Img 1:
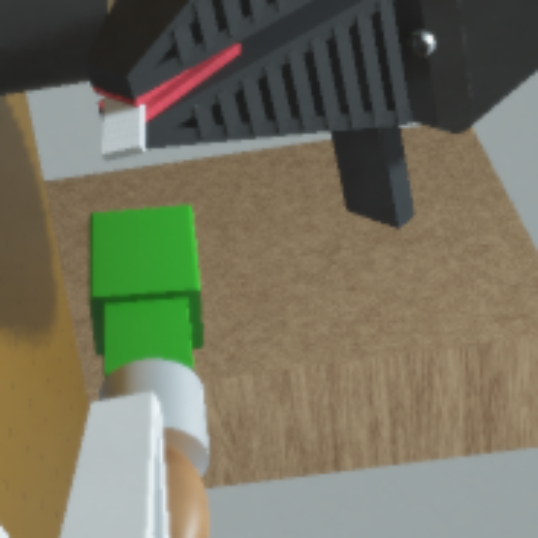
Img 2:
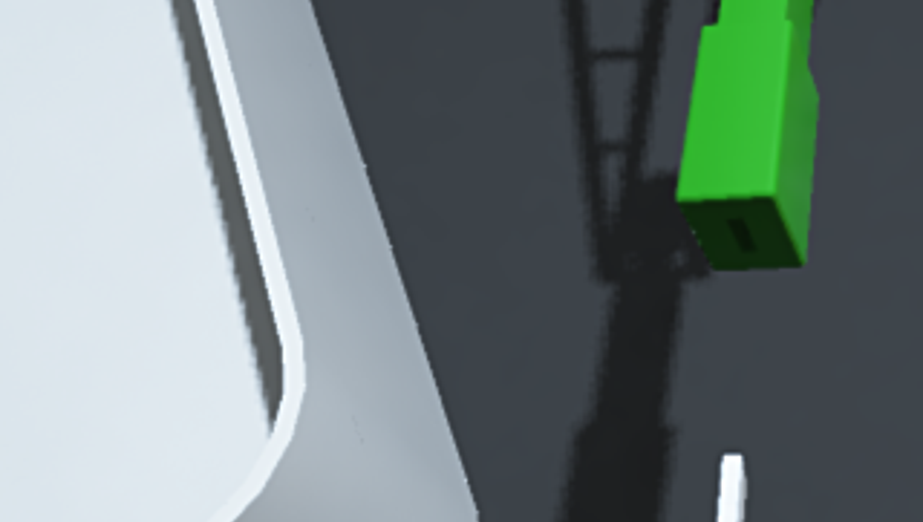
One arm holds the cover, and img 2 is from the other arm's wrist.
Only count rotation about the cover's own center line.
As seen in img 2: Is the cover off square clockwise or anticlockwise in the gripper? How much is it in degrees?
10 degrees anticlockwise
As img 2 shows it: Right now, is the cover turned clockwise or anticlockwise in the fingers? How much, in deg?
10 degrees anticlockwise
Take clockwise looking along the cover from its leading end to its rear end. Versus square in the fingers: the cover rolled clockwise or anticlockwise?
anticlockwise
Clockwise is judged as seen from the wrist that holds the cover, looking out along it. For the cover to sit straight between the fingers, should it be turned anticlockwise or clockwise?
anticlockwise
